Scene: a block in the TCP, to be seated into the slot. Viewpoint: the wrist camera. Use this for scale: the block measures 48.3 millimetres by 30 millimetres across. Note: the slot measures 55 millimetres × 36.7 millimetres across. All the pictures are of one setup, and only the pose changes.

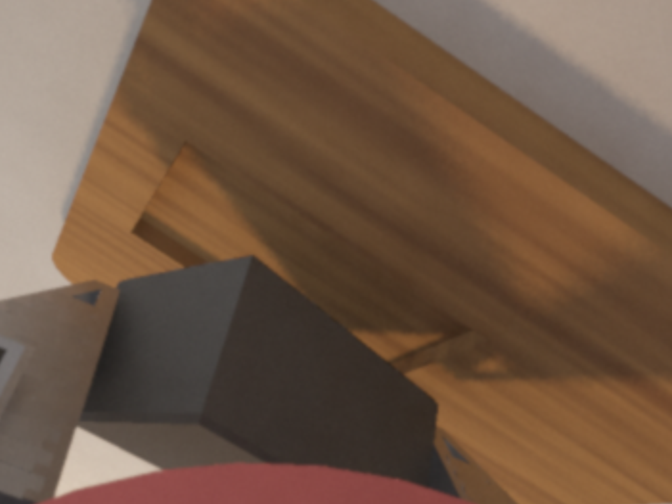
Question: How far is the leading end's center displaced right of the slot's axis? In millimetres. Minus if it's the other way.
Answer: +3.0

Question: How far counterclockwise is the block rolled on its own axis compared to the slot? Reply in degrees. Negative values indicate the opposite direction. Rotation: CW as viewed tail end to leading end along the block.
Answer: -26

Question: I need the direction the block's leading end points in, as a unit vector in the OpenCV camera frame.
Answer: [0.25, -0.75, 0.61]

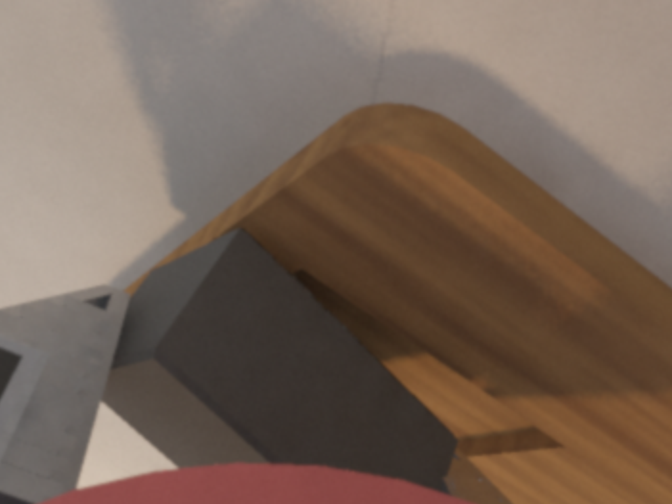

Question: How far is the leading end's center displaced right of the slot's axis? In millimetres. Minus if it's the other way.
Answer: -13.5

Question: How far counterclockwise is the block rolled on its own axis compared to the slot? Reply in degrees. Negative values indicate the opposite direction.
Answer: -6

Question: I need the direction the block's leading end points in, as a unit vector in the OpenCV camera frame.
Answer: [0.46, -0.61, 0.65]
